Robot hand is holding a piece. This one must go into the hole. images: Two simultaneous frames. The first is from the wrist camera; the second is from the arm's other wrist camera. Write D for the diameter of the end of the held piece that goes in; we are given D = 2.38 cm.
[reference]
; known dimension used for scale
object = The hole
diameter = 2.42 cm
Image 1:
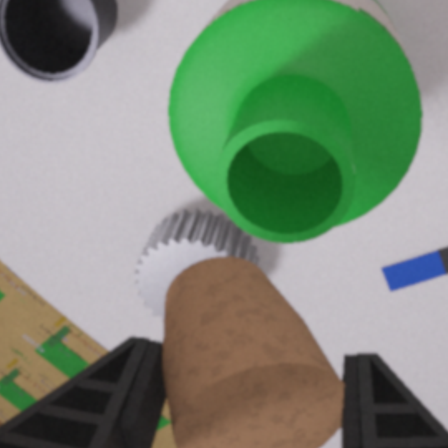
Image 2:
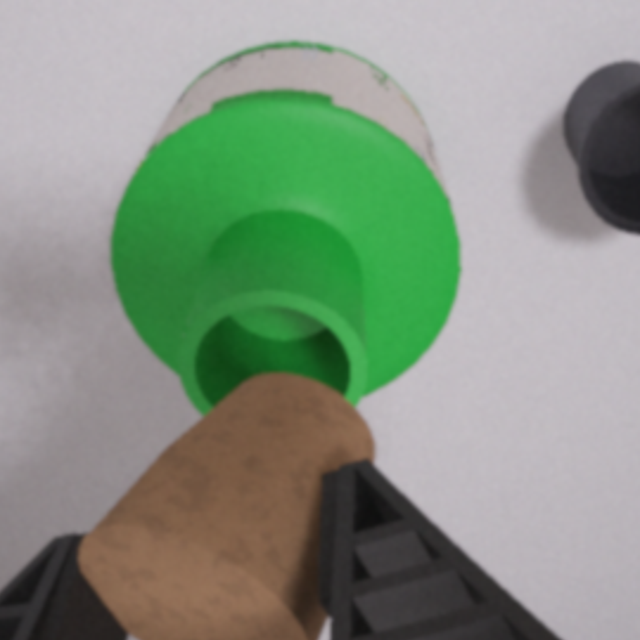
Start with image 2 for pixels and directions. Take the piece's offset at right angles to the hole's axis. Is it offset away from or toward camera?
Toward
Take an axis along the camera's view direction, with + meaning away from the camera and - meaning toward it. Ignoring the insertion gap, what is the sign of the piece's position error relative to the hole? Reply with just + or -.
-
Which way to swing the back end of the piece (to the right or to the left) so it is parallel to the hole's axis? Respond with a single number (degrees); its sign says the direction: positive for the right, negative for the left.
19.5
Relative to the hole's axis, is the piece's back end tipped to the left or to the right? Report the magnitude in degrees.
left, 19.5°
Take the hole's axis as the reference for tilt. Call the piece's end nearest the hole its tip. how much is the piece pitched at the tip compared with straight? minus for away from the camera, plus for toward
+7.7°
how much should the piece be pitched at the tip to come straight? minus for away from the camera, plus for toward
-7.7°
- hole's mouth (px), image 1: (284, 184)
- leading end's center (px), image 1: (218, 298)
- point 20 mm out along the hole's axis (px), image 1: (276, 235)
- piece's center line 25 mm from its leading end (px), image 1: (256, 404)
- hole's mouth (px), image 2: (272, 372)
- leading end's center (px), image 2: (301, 434)
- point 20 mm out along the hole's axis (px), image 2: (263, 452)
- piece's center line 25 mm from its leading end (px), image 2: (207, 584)
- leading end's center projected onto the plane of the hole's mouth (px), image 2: (308, 312)
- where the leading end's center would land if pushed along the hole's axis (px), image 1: (240, 215)
